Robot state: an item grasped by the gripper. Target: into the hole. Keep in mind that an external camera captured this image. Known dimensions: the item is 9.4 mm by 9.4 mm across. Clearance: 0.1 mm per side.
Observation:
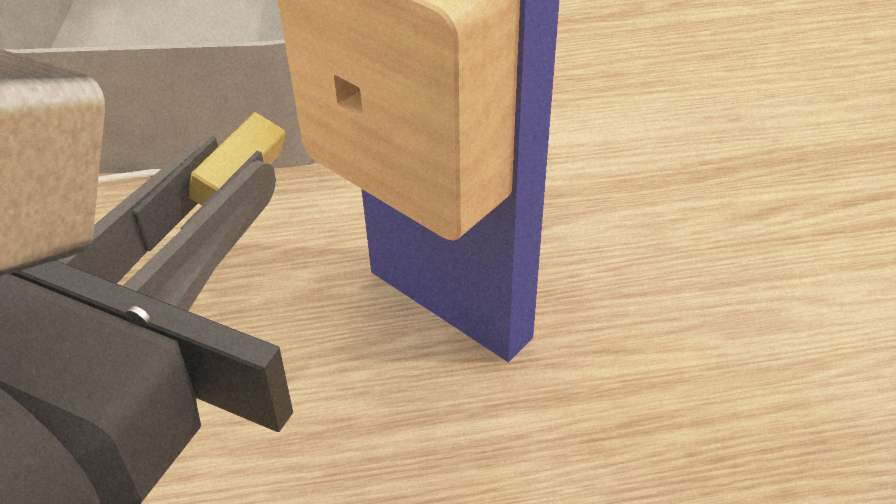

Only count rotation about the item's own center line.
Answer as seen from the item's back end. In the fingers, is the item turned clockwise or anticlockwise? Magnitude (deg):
21° clockwise
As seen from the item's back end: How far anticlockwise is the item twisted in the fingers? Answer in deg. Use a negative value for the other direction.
-21
